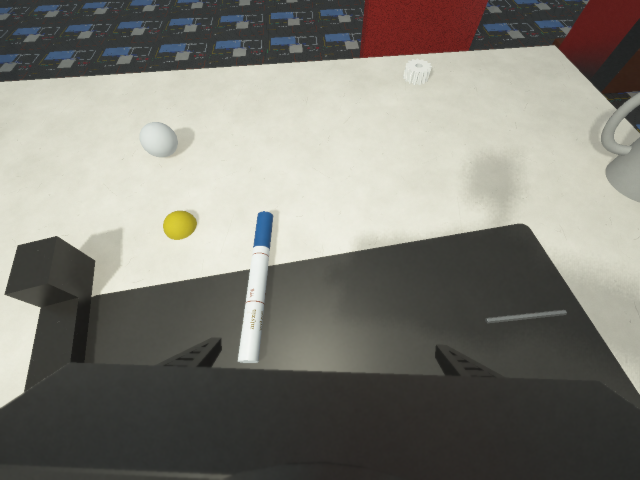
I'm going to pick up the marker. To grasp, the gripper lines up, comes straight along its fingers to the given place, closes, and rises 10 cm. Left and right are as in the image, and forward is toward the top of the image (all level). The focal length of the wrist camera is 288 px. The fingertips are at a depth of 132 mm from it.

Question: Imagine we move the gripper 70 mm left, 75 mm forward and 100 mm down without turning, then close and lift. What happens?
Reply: It's held firmly, and lifts cleanly.
